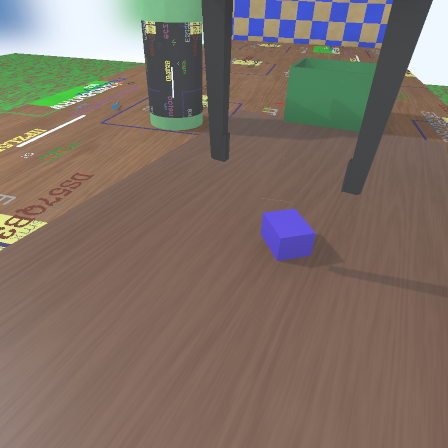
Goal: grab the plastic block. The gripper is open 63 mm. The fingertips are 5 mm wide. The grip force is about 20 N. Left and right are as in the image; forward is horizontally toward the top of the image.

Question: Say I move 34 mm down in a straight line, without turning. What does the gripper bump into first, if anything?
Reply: Nothing
